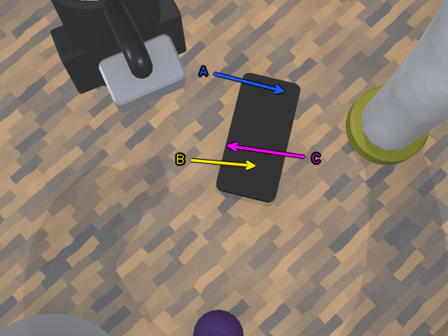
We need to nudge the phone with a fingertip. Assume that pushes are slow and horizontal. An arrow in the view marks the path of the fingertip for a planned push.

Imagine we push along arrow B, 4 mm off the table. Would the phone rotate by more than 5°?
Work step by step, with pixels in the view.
The push goes from [191, 160] to [253, 165].
In the view, it goes mostly right.
The center of mass is at [258, 136].
The push's line passes below the center of mass.
Pushing right, below the center of mass, turns it counterclockwise.
Answer: Yes.
